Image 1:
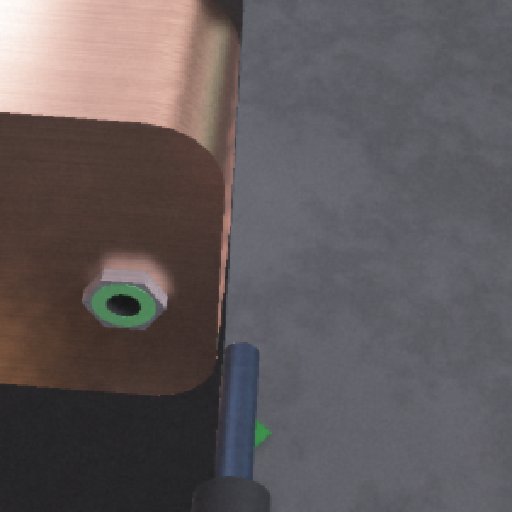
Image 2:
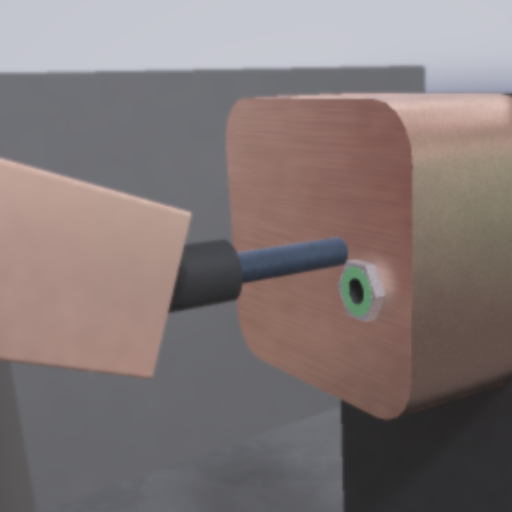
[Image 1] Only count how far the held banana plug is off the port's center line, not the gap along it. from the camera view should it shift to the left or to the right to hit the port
to the left
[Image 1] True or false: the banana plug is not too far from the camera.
True
